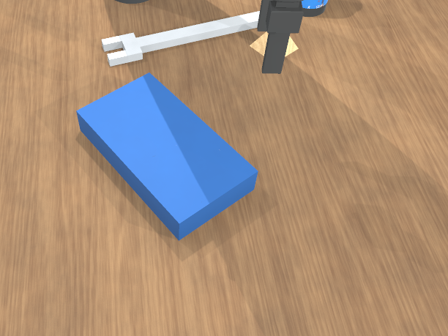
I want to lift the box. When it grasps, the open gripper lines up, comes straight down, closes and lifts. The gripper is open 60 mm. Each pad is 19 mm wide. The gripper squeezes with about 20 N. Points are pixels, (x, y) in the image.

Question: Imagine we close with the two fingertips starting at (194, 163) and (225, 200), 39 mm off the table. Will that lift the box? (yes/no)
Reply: no
